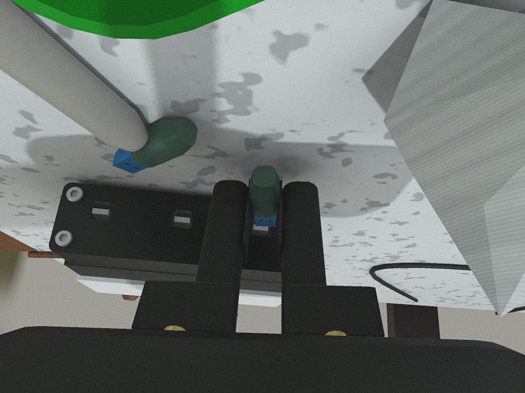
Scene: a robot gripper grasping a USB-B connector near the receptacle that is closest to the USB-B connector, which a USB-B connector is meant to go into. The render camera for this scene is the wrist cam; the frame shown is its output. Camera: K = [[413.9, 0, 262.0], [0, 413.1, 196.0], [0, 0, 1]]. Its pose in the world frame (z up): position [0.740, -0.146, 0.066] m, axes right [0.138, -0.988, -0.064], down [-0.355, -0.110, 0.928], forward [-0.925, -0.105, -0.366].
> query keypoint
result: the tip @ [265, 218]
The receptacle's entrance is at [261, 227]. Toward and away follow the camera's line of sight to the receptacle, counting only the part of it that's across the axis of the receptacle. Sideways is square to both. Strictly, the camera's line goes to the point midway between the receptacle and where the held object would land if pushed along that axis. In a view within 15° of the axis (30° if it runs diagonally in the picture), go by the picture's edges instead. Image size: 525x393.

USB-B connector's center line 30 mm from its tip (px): [264, 181]
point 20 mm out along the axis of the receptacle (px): [268, 212]
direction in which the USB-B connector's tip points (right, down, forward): [0.02, 0.45, 0.89]
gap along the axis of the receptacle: 12.9 mm
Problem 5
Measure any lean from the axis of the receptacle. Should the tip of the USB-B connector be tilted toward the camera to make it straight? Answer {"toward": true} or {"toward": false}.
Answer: {"toward": false}
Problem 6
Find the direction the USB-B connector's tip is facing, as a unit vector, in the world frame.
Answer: [-0.98, -0.16, 0.09]
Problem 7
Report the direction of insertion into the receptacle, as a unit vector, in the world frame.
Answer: [-1.00, 0.00, 0.00]
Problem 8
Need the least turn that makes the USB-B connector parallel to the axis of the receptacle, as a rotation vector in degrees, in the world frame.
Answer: [0, -5, -9]
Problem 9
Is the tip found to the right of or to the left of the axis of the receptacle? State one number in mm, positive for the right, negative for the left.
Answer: 0.2
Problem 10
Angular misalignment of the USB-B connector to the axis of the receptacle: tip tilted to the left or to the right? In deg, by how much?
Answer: right, 10°
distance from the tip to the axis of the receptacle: 0.2 mm
